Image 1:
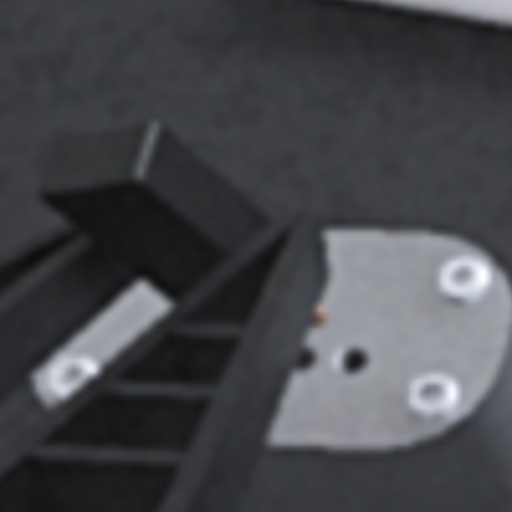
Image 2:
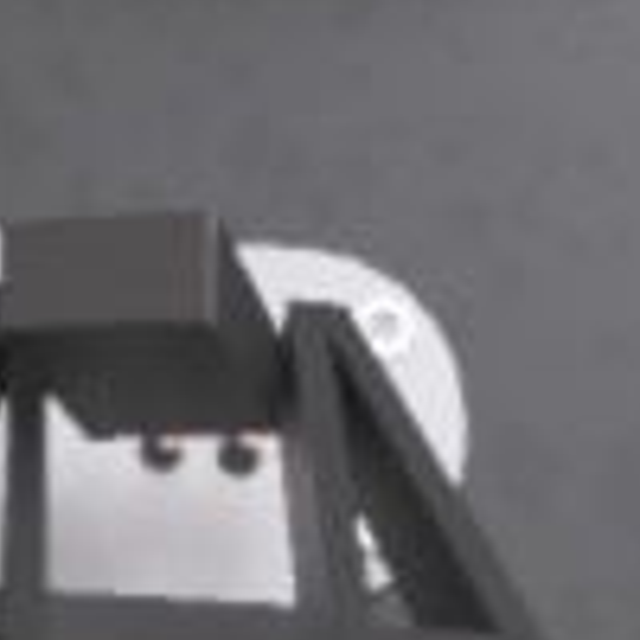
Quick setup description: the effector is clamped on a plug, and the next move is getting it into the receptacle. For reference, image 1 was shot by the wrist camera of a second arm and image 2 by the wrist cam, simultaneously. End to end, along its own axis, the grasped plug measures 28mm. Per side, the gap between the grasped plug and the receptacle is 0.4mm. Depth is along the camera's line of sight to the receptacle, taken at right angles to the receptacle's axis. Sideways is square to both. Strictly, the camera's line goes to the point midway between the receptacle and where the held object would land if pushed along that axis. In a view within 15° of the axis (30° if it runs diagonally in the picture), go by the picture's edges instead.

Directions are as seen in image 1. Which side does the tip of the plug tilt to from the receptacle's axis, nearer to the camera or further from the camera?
Nearer

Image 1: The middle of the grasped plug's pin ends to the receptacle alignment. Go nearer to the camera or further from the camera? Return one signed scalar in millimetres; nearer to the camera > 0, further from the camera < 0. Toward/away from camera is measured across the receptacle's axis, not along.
-0.7

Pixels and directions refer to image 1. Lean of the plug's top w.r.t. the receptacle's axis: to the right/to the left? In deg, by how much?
Left, 14°

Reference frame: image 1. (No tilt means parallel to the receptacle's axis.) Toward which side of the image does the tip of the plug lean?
Right

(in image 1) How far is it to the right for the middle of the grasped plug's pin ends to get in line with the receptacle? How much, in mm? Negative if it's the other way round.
0.7

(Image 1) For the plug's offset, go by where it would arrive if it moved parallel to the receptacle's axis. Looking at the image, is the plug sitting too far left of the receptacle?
Yes
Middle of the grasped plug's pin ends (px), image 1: x=294, y=322
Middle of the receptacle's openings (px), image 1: x=326, y=358
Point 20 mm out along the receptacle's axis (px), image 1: x=257, y=248
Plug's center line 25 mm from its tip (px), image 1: x=121, y=178
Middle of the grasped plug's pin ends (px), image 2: x=214, y=432
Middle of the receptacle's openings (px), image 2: x=199, y=453
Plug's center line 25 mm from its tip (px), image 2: x=120, y=293
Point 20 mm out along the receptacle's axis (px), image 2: x=240, y=360
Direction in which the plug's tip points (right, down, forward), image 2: [0.25, 0.33, 0.91]
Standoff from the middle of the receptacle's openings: 8.5 mm
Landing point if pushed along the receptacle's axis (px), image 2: x=198, y=467
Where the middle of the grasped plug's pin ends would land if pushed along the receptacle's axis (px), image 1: x=323, y=367
